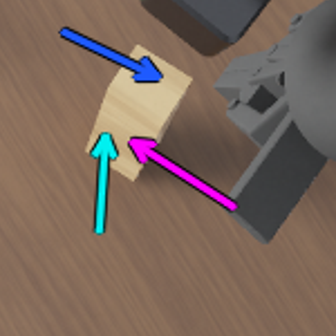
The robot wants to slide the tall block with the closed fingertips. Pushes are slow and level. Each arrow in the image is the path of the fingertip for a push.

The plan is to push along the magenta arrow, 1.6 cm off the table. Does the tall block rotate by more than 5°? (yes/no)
no
